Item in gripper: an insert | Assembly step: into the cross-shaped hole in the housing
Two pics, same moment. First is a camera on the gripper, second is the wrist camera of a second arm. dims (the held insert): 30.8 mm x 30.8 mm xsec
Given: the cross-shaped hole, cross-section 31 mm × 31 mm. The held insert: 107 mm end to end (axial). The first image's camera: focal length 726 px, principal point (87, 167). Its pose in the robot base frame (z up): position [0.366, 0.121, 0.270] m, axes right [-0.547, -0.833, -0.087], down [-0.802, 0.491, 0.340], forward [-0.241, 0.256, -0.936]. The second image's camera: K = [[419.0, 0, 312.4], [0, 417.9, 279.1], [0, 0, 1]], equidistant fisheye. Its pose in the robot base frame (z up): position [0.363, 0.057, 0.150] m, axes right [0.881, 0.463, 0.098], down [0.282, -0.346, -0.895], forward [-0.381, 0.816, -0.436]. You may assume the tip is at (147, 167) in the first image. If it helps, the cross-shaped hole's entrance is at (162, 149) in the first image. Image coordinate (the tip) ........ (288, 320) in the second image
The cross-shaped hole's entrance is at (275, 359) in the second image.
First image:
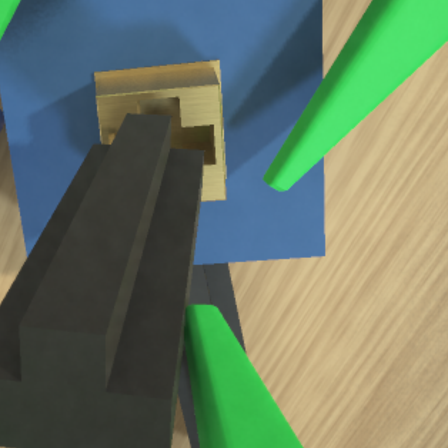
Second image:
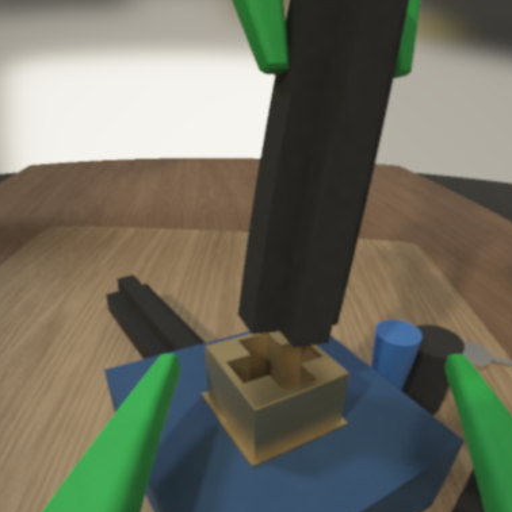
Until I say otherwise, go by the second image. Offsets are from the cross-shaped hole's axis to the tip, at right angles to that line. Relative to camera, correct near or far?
Near
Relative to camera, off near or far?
Far
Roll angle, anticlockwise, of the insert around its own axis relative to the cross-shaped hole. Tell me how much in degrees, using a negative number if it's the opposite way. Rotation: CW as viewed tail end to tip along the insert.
-7
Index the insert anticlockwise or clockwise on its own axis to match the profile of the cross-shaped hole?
Anticlockwise
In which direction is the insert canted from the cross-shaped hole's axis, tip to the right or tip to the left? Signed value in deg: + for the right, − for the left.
-5
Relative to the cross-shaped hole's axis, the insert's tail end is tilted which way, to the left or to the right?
Right
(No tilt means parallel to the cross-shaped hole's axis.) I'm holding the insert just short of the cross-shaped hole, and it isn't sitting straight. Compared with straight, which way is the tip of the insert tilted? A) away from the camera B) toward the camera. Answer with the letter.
B
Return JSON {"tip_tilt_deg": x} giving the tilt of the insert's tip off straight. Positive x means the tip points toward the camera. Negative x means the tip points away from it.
{"tip_tilt_deg": 3}
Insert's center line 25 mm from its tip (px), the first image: (136, 202)
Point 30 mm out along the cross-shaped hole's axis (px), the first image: (163, 186)
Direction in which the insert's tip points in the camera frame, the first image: [0.19, -0.34, 0.92]
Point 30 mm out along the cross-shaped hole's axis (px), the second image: (280, 280)
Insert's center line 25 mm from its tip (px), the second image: (302, 248)
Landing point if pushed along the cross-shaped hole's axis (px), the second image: (285, 355)
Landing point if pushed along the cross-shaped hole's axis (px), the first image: (148, 150)
